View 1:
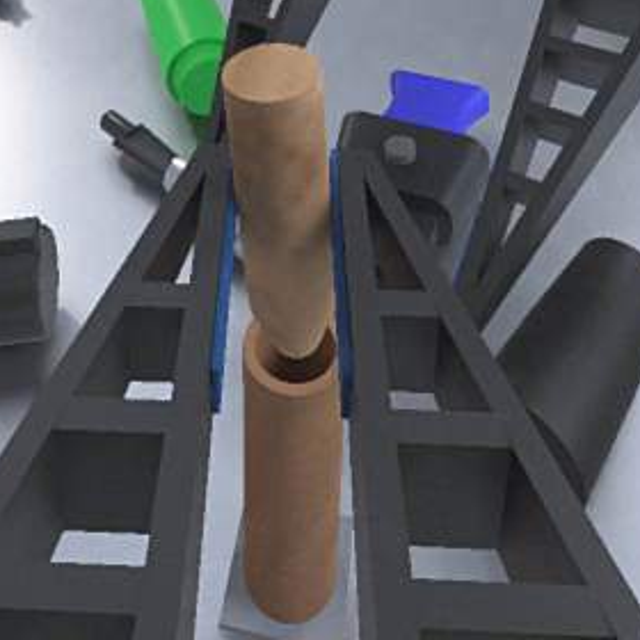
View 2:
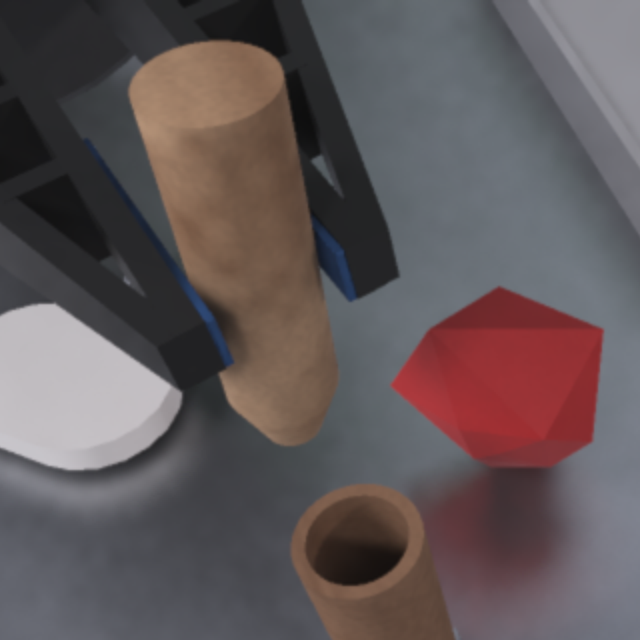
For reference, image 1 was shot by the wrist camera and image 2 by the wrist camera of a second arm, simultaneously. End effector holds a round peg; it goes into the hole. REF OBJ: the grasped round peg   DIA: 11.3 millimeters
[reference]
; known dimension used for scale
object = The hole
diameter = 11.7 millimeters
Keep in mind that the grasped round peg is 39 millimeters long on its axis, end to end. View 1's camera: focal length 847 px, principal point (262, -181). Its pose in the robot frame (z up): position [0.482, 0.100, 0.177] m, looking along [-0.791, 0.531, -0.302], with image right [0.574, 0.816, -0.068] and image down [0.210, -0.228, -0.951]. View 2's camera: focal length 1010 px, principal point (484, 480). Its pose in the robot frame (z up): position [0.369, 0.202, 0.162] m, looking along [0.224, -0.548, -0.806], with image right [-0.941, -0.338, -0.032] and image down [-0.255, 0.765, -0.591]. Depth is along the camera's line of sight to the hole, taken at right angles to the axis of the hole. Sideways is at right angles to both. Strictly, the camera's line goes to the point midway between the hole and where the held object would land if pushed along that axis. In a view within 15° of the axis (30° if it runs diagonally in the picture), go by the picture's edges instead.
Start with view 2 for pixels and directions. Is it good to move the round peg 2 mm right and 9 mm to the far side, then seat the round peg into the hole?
Not yet. That move goes the wrong way. Swing the round peg's back end 6° left, pivoting on its tip. Shift the round peg 2 mm right and 9 mm to the near side. Then slide it straight in.
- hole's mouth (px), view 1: (294, 345)
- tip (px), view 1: (297, 336)
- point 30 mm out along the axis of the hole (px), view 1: (298, 173)
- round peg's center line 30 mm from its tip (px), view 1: (277, 139)
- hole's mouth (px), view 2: (357, 539)
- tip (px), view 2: (293, 423)
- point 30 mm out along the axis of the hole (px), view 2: (286, 359)
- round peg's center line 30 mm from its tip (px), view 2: (233, 187)
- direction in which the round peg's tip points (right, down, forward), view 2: [0.01, 0.60, 0.80]
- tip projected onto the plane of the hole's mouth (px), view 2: (320, 487)
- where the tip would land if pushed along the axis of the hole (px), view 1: (295, 405)
